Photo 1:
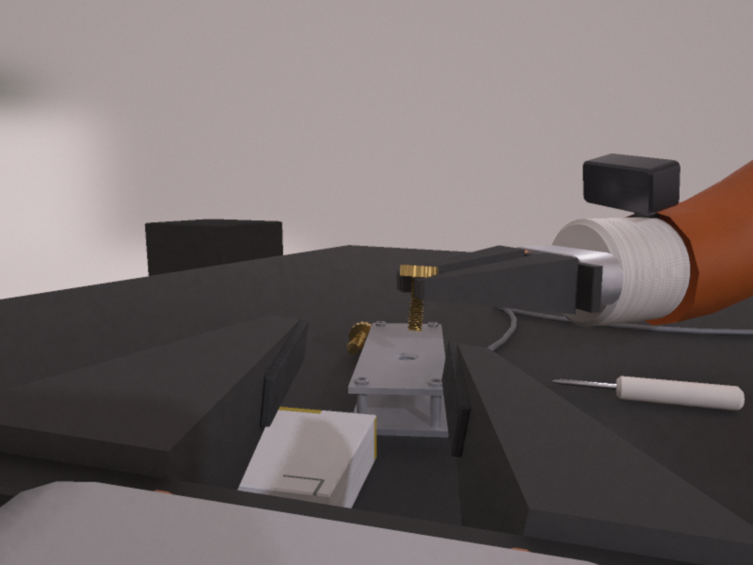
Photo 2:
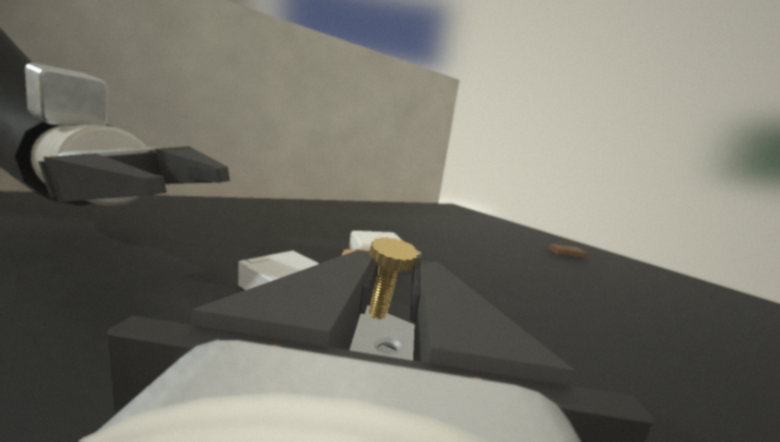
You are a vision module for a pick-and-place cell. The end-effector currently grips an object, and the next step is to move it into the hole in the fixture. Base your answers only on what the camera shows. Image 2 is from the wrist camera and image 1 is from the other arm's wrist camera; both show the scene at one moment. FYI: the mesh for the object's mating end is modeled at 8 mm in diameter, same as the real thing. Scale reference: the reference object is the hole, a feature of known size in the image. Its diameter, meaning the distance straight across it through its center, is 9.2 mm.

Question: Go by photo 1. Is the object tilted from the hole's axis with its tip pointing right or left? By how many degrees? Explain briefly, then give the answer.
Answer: Tip at (414, 330)
30 mm back along its center line: (418, 271)
If it were straight, that would be at (415, 271)
The difference has a component of 3.8 px right
At about 2.0 px/mm, that's 3.8 / 2.0 = 1.9 mm
Its top leans asin(1.9 / 30) = 4° that way, so its tip points left
So: Left, 4 degrees

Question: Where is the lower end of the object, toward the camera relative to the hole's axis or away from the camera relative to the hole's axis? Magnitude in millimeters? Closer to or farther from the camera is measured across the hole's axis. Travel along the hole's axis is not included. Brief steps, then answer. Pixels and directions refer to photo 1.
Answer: Photo 1: tip at (414, 330), hole at (406, 356)
Photo 2: tip at (377, 314), hole at (387, 345)
Let g be the gap along the axis, d the offset away from photo 1's camera, and s the offset to the right in photo 1
s ≈ 4.0 mm
In photo 1 it looks 13.1 mm out along the axis: 0.96 g + 0.29 d = 13.1
In photo 2 it looks -6.6 mm across the axis (right is positive): 0.91 d - 0.42 s = -6.6
Solving: g = 15.3 mm, d = -5.4 mm
So: Toward, 5.4 mm

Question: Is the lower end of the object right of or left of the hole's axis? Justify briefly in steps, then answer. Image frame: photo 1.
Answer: Tip at (414, 330), hole at (406, 356)
Gap along the axis ≈ 15.3 mm
Pushed straight in, it lands at (414, 359)
Its miss has a component of 7.8 px right
Scale that way ≈ 1.95 px/mm
Offset = 7.8 / 1.95 = 4.0 mm
So: Right

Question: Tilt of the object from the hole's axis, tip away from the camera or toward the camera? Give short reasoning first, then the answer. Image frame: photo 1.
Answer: If it were straight, the object would be seen about 76° from end-on
It's seen about 85° from end-on
Its top leans 85 - 76 = 9° away from the camera, so its tip points toward the camera
So: Toward
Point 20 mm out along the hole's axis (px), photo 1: (407, 318)
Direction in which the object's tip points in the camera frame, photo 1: [-0.07, 1.00, 0.02]
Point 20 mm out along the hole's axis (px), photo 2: (393, 305)
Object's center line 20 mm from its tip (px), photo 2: (387, 274)
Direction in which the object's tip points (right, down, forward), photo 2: [-0.24, 0.90, 0.35]
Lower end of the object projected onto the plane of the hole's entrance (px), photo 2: (373, 345)
